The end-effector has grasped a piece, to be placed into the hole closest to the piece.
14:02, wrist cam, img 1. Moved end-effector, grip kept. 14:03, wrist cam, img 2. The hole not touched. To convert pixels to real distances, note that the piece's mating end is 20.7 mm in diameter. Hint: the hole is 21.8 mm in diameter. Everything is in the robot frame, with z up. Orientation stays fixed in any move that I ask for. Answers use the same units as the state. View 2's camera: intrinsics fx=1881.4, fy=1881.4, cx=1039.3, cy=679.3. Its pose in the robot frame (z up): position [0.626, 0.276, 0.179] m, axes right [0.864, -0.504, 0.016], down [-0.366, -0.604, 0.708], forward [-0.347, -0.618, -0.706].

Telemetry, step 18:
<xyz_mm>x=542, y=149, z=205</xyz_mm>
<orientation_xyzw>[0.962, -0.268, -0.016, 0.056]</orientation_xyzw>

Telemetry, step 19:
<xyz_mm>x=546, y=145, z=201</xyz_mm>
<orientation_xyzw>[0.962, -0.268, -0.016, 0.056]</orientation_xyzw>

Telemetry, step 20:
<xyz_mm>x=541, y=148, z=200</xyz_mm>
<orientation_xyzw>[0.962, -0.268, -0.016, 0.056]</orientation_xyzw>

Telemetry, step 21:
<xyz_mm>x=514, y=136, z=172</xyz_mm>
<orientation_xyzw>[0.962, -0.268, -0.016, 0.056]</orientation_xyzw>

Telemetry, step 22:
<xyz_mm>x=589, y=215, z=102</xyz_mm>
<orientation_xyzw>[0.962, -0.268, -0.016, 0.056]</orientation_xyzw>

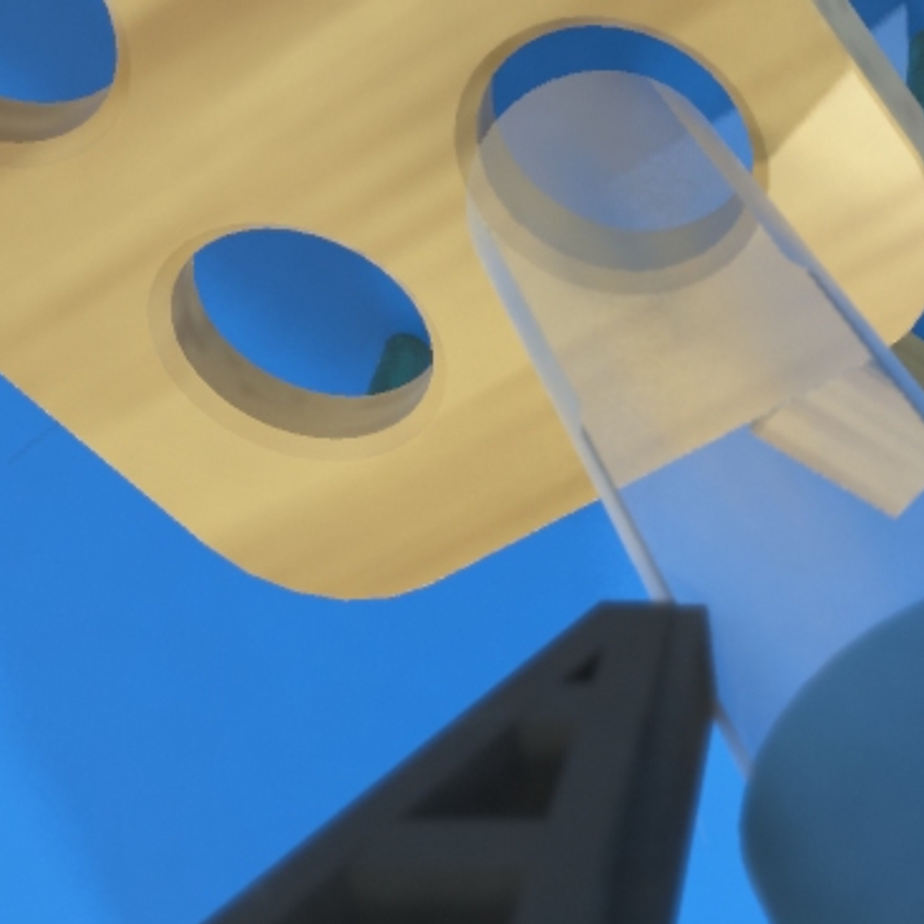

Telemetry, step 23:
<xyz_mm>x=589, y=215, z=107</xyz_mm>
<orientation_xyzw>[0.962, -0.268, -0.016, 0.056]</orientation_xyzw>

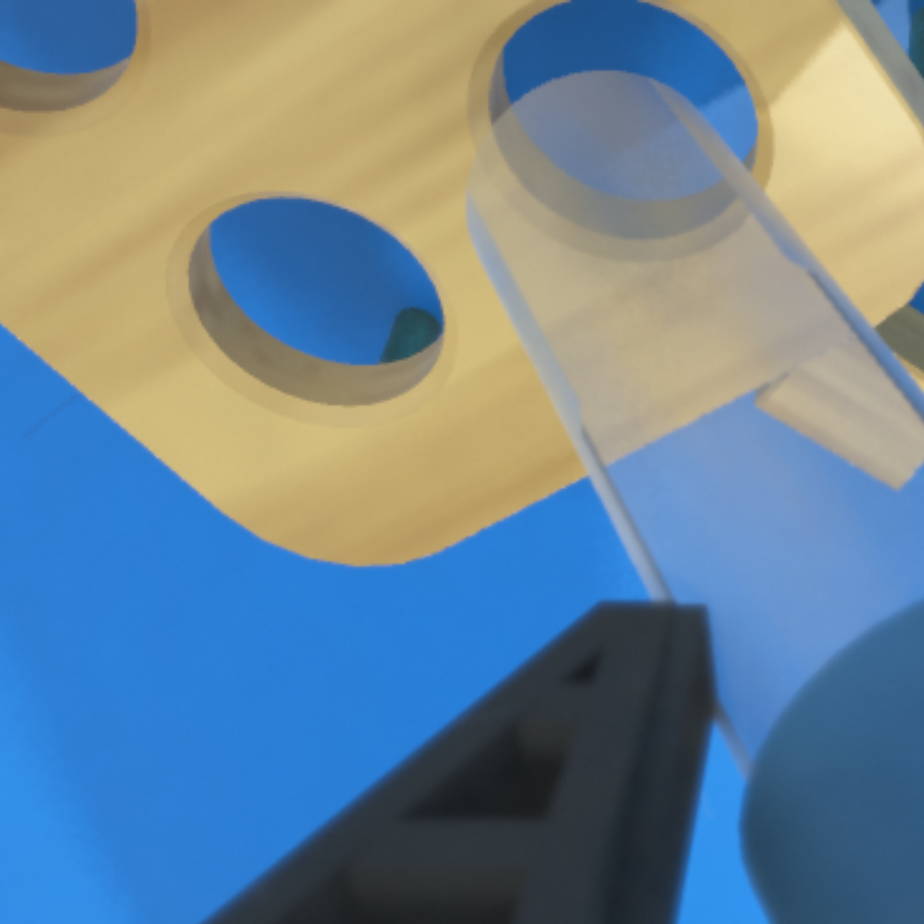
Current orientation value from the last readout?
[0.962, -0.268, -0.016, 0.056]

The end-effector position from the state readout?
x=589, y=215, z=107

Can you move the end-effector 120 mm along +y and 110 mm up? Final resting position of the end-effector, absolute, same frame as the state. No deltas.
x=589, y=335, z=217

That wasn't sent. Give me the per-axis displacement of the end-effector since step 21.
x=75, y=79, z=-65
